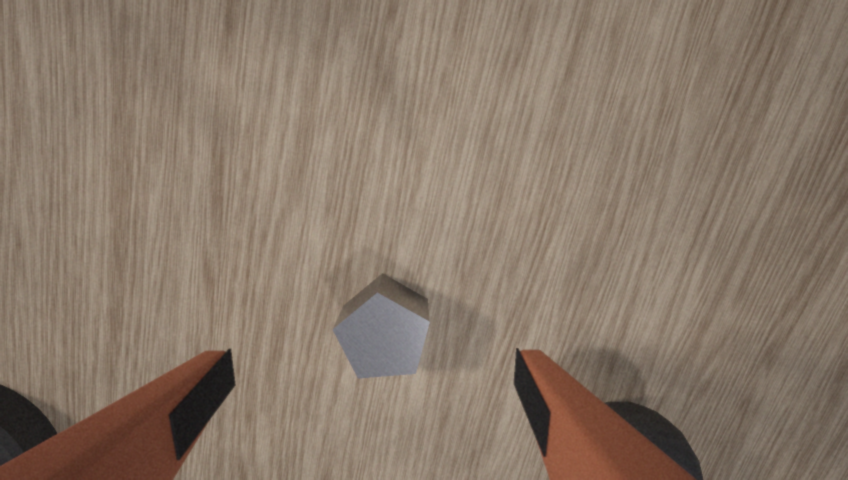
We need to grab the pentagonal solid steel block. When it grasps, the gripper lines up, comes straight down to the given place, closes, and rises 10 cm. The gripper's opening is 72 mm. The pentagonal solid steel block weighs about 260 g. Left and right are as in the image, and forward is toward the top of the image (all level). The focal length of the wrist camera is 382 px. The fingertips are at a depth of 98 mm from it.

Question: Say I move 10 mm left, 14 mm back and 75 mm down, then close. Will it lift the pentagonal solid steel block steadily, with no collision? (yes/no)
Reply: no
